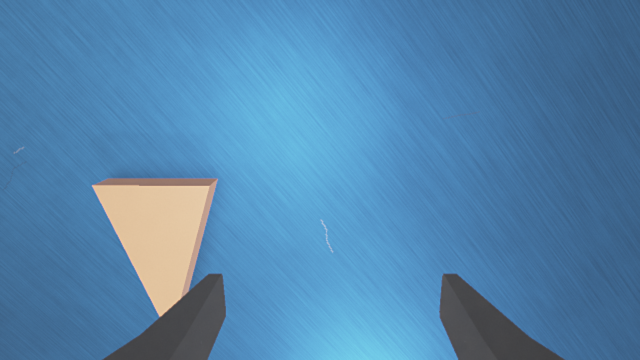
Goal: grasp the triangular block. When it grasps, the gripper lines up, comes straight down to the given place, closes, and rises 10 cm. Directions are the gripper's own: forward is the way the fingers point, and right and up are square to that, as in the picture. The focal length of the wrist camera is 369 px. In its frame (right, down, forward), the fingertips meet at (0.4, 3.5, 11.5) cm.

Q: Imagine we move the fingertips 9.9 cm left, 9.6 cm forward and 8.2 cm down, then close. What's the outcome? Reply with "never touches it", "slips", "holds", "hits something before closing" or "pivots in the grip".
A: holds

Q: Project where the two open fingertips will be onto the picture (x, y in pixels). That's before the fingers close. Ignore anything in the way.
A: (122, 322) and (227, 322)

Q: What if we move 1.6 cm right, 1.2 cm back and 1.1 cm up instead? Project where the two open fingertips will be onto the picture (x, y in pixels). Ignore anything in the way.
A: (266, 281) and (515, 281)

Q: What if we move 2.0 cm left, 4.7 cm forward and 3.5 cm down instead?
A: (215, 303) and (360, 304)
